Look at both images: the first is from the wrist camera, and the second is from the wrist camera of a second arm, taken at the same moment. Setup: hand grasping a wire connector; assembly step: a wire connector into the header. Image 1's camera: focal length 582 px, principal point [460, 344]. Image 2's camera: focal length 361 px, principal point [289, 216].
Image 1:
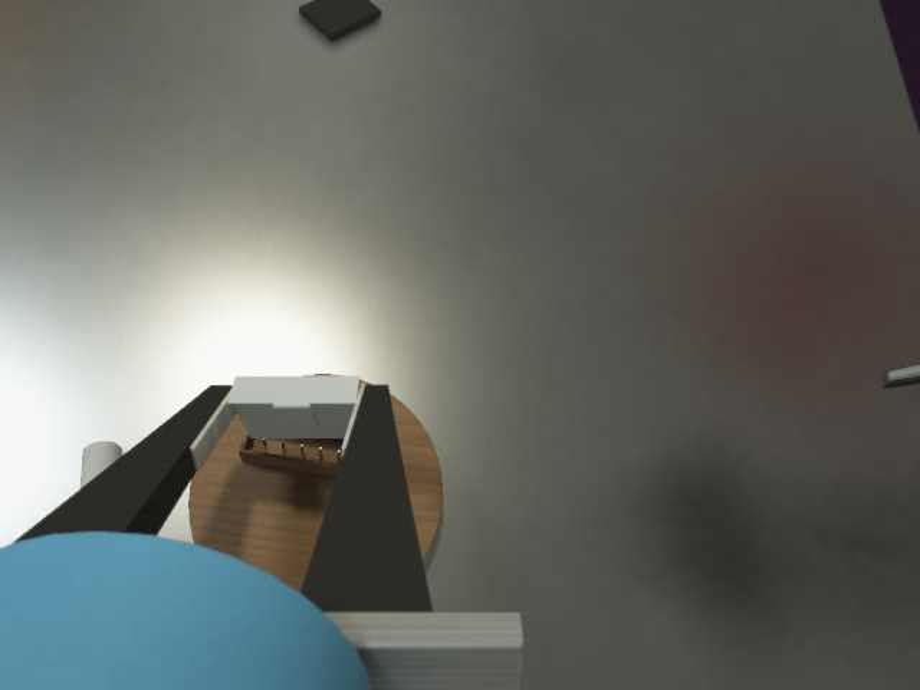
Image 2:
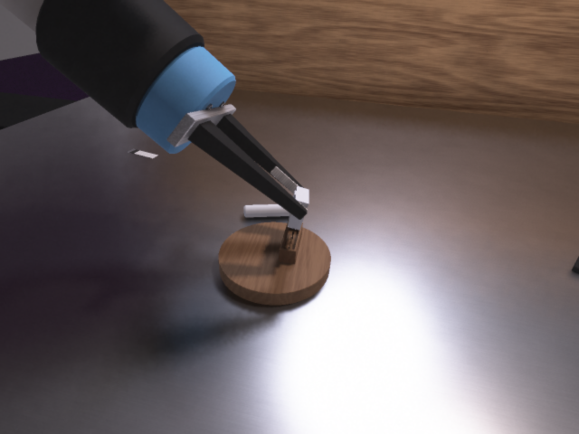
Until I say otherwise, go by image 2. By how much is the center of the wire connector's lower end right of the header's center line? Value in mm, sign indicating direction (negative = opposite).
+1.4
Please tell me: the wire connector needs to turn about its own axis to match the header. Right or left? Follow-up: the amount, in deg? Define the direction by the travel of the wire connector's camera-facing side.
left, 4°
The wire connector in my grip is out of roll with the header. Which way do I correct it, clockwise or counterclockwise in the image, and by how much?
Clockwise, by 4°.
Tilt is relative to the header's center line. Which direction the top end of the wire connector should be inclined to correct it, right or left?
It should be inclined to the left.
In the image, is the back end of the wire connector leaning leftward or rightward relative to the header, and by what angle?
Rightward, 13°
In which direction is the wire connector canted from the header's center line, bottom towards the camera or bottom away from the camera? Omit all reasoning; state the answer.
towards
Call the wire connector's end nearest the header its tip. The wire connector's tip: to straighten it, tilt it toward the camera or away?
Away, by 13°.
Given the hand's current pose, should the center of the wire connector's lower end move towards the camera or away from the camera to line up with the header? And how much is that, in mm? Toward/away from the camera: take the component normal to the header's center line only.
away, 2.2 mm
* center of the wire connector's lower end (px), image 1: [309, 426]
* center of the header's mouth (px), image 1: [301, 443]
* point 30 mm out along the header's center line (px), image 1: [300, 413]
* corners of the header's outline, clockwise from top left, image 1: [251, 421], [356, 438], [351, 466], [243, 449]
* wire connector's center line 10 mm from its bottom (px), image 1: [302, 408]
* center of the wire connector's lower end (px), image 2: [294, 220]
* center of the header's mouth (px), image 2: [291, 235]
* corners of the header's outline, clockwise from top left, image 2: [289, 221], [301, 223], [294, 249], [281, 248]
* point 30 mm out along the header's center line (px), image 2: [293, 199]
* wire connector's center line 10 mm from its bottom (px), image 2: [298, 207]
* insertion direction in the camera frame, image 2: [-0.04, 0.84, 0.54]
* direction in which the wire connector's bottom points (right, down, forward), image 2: [-0.28, 0.90, 0.34]
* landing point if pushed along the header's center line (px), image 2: [293, 236]
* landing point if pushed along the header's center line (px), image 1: [309, 439]
